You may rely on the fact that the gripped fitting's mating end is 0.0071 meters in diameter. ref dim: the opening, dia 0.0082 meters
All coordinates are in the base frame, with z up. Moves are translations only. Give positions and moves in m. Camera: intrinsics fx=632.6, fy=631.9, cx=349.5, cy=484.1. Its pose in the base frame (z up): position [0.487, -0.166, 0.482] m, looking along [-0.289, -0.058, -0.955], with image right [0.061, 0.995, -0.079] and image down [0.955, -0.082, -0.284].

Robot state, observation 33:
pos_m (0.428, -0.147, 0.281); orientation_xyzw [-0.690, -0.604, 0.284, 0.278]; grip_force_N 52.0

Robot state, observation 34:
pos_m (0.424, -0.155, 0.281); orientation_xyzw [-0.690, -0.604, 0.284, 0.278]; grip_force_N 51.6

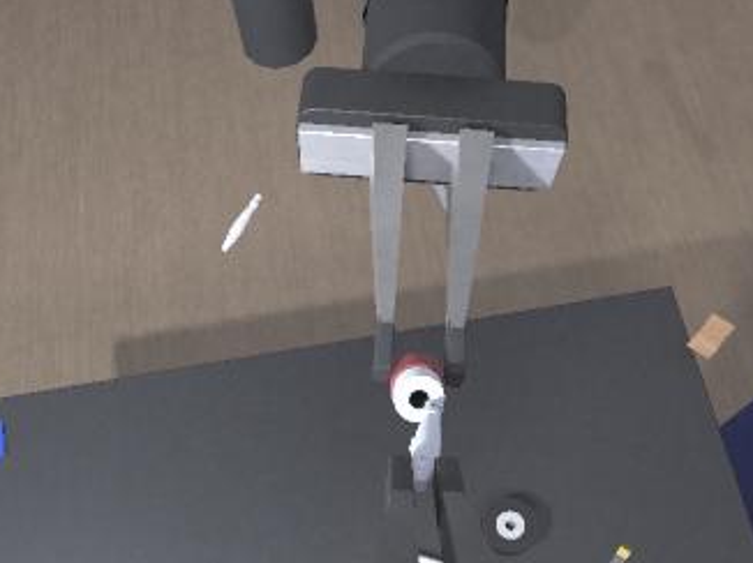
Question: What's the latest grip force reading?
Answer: 51.6 N
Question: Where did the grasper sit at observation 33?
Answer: (0.428, -0.147, 0.281)
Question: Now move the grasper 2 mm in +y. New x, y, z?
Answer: (0.424, -0.153, 0.281)
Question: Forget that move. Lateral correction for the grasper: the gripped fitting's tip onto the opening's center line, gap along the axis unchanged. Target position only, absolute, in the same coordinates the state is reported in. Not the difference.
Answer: (0.422, -0.161, 0.282)
